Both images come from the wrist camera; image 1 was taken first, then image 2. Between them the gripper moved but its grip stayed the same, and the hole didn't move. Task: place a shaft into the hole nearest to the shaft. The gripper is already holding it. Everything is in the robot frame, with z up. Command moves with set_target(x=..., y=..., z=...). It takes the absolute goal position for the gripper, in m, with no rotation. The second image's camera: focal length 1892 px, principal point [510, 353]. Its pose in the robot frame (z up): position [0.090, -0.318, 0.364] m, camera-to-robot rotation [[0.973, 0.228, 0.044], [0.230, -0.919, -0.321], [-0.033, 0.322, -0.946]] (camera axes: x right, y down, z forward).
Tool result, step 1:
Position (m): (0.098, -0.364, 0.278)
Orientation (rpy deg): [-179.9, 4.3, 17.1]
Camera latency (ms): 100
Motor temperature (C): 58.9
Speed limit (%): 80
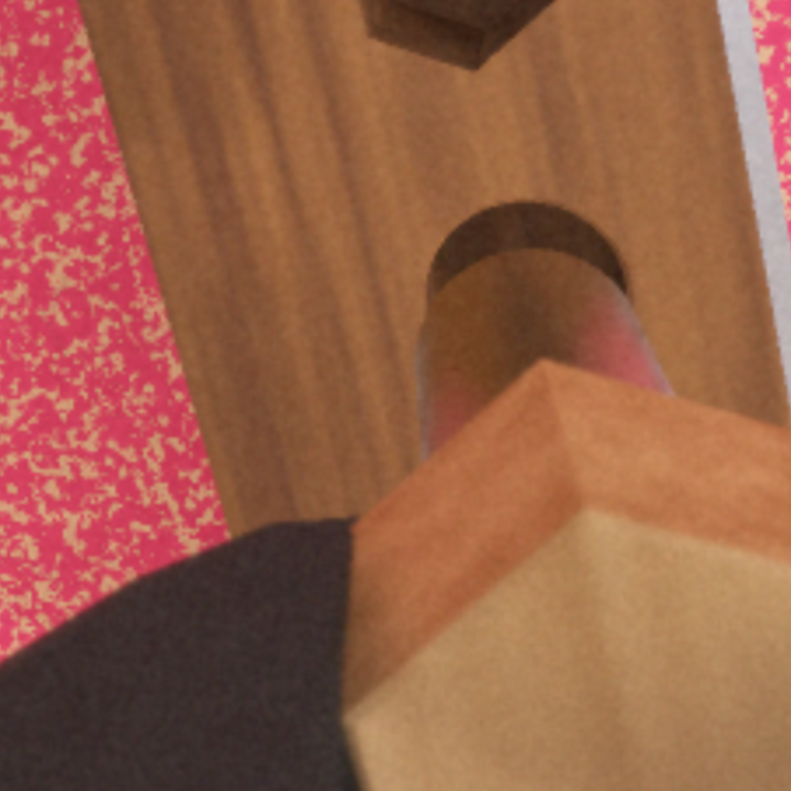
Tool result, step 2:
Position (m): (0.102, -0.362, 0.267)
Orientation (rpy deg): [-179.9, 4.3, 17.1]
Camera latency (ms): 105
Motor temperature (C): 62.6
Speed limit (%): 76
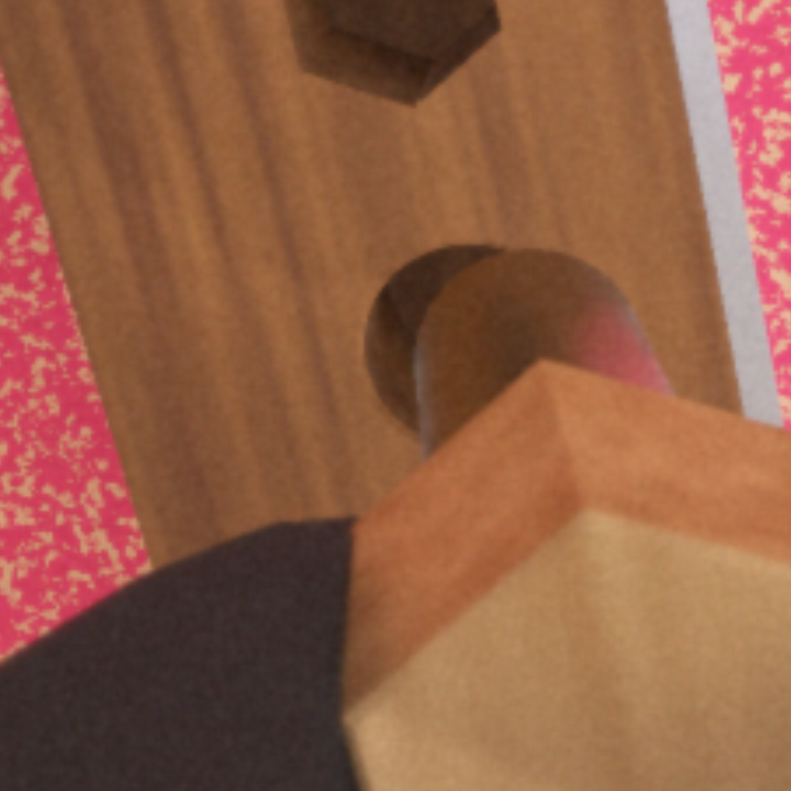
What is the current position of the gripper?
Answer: (0.102, -0.362, 0.267)

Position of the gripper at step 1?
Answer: (0.098, -0.364, 0.278)
